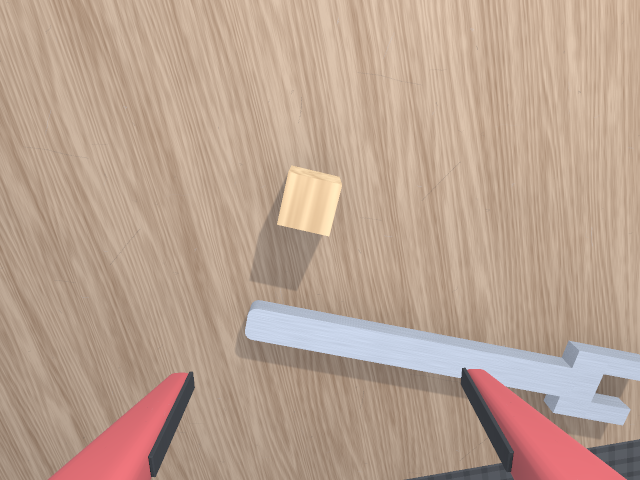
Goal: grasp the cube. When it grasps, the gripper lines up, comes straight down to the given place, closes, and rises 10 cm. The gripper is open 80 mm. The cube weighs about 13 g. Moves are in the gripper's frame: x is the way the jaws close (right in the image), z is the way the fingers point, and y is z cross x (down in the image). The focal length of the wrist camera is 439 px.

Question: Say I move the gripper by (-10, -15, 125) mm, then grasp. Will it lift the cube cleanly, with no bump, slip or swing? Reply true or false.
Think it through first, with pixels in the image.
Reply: Open fingertips: (233, 225) and (375, 223)
Their height above the table: 8 mm
Way in: clear.
The fingers overlap it by 20 mm from their tips.
They meet a corner or a slope.
That's too steep for friction to hold.
Answer: false

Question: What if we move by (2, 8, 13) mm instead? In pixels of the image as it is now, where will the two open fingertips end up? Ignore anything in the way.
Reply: (211, 376) and (452, 373)

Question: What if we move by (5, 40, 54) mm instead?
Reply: (246, 385) and (427, 383)

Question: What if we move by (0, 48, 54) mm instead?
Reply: (236, 402) and (414, 400)

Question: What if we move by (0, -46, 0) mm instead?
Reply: (178, 233) and (474, 229)
